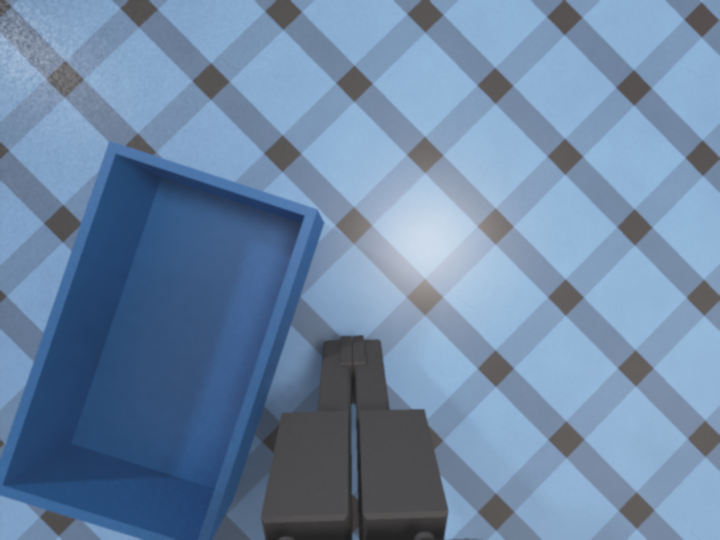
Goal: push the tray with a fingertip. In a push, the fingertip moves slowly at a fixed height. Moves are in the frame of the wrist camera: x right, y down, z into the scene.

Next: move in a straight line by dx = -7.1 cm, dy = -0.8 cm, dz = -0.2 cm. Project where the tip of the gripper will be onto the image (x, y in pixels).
(203, 338)

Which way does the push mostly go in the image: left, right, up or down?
left

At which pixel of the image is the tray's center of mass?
(184, 337)

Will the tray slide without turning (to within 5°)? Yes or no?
Yes
